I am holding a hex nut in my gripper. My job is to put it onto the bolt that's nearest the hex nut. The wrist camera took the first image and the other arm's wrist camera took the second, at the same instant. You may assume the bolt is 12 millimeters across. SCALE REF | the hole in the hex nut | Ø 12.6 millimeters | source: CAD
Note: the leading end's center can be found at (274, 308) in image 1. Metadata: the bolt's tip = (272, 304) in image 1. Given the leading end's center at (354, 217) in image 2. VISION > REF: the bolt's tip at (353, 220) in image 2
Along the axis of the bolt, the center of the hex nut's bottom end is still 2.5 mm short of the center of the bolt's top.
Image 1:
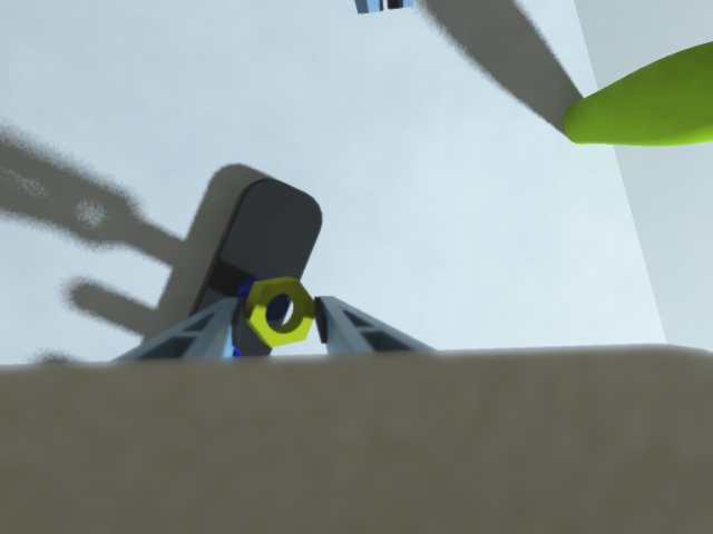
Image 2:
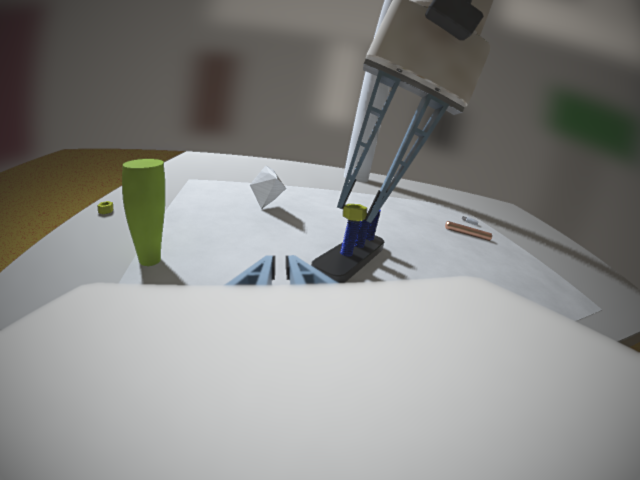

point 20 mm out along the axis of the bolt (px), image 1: (286, 313)
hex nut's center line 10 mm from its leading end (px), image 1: (284, 313)
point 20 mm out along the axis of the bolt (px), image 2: (358, 199)
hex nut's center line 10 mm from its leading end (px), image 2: (355, 206)
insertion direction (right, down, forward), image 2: [-0.16, 0.89, 0.42]
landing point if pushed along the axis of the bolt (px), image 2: (353, 219)
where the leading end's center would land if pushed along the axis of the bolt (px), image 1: (272, 307)
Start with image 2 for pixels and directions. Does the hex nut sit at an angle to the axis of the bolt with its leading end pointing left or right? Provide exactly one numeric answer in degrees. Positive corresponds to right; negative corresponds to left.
6
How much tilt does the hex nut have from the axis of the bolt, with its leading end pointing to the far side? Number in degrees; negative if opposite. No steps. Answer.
-1
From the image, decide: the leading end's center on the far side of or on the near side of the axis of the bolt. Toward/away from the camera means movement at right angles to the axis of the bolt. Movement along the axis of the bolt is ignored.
far side
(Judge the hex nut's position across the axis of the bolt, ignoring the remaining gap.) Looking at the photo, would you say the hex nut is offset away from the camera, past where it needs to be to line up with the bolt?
Yes
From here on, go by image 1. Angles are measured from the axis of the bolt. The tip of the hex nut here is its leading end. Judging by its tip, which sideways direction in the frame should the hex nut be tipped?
Right
